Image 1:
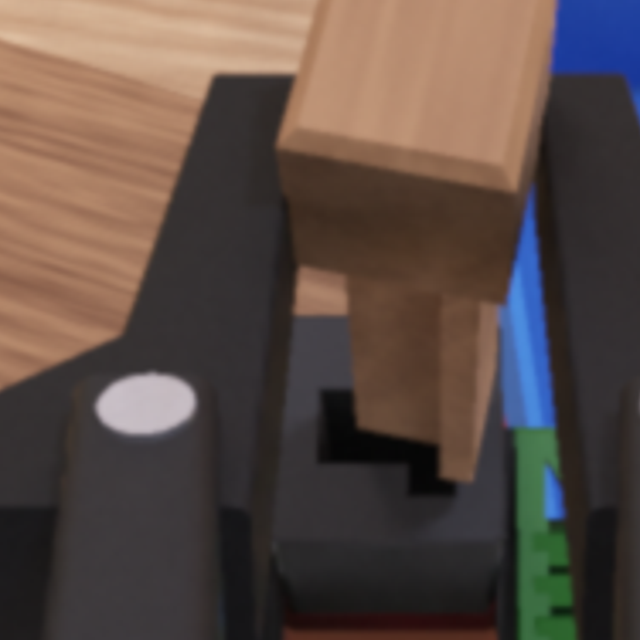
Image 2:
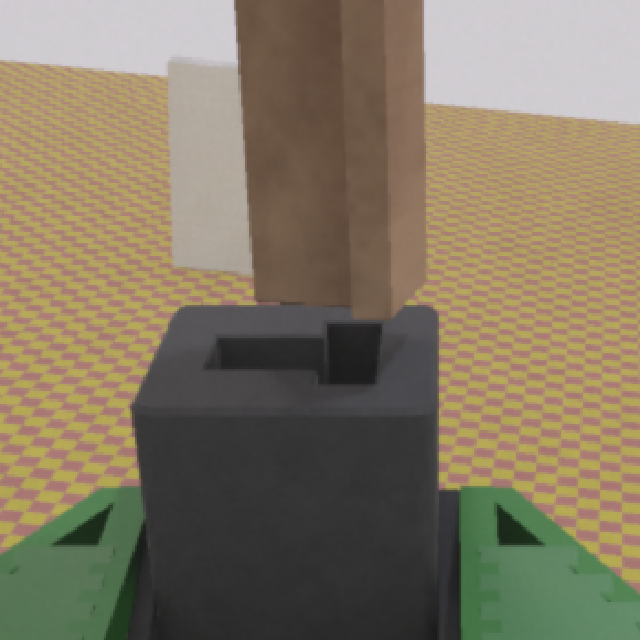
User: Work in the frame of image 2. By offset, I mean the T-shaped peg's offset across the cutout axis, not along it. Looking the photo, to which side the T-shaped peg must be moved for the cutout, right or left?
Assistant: Left
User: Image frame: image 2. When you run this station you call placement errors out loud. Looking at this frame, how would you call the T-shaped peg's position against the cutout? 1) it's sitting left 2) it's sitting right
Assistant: 2
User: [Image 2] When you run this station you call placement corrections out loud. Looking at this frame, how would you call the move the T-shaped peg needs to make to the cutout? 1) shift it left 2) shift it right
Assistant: 1
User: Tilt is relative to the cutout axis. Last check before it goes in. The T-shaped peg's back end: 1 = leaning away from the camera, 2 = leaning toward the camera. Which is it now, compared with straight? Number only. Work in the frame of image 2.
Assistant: 1
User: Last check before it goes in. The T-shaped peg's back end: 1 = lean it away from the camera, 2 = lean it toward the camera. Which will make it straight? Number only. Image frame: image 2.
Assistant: 2
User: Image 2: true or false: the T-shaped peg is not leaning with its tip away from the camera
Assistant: true
